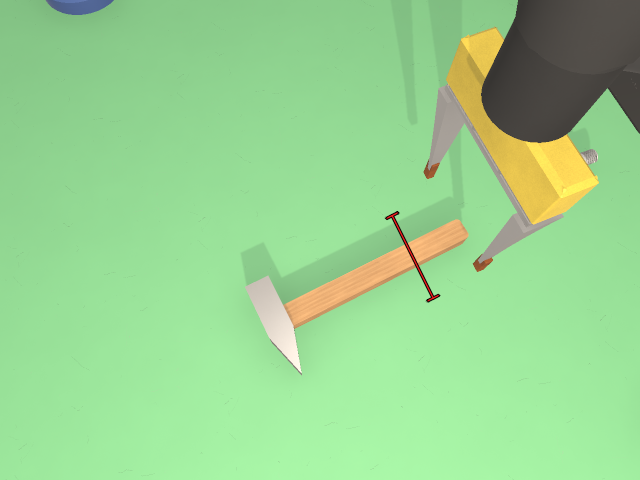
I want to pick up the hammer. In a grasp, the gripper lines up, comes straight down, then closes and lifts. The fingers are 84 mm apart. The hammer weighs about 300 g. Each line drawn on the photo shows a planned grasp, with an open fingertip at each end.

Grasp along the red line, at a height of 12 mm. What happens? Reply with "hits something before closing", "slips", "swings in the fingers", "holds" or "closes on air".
swings in the fingers
